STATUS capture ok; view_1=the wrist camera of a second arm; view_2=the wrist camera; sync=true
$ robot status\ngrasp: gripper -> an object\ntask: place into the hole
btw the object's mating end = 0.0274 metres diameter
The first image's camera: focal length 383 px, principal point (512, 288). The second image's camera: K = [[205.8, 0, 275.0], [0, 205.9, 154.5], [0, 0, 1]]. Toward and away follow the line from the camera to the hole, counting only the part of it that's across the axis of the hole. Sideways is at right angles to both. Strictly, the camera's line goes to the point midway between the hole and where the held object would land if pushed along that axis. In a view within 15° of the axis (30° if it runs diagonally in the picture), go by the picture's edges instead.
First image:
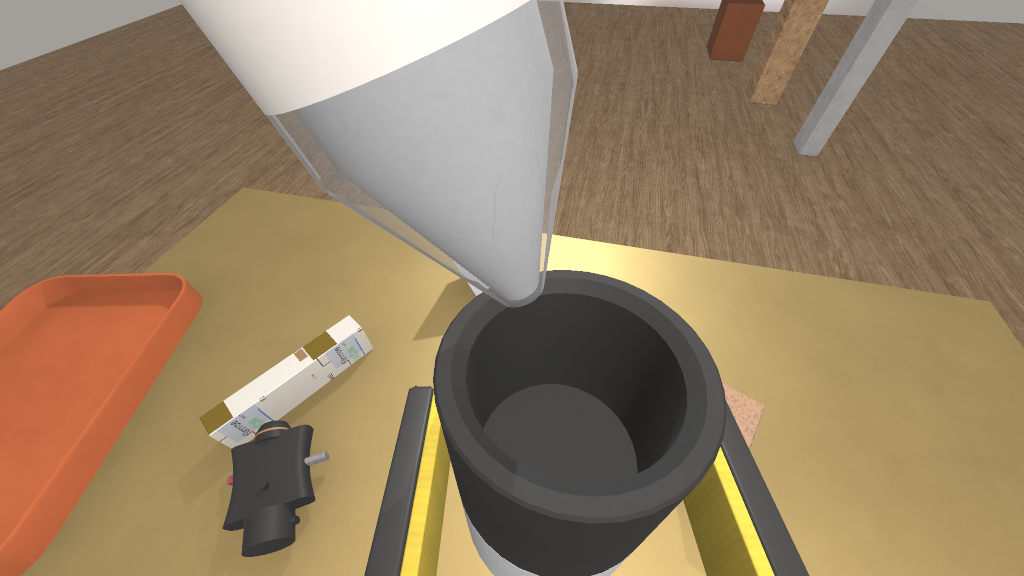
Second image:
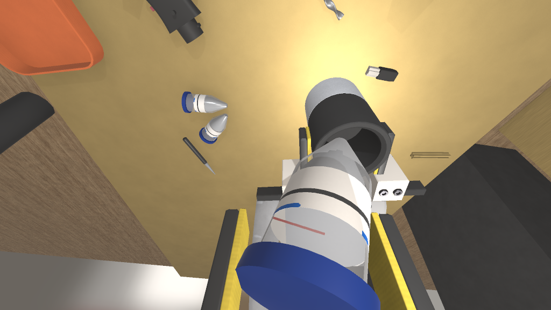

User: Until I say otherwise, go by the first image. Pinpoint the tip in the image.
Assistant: (520, 289)
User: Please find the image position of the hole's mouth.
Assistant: (575, 361)
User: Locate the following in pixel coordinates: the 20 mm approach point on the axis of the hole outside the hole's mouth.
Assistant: (601, 237)
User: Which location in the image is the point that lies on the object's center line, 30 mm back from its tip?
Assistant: (417, 62)
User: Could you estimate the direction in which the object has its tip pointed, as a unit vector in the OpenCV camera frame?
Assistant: [0.33, 0.70, 0.63]
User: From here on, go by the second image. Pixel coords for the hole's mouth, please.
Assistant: (351, 154)
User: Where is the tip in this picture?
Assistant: (339, 144)
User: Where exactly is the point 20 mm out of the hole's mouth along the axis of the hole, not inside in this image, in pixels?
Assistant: (363, 186)
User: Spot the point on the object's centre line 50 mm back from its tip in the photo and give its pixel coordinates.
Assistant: (313, 247)
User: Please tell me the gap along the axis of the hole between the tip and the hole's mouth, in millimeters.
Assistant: 3 mm
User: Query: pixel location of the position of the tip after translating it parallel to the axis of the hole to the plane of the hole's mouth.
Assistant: (338, 139)
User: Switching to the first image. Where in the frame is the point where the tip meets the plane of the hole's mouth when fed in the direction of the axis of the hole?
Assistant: (520, 306)
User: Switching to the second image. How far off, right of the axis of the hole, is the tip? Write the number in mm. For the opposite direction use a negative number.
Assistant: -3
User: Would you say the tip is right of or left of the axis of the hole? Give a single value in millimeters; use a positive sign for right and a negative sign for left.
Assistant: -3
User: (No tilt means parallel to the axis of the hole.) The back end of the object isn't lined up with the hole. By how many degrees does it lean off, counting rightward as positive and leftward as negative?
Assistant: -18°
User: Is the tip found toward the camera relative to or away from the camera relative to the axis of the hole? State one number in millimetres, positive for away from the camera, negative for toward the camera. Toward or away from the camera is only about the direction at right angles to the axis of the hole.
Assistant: -12
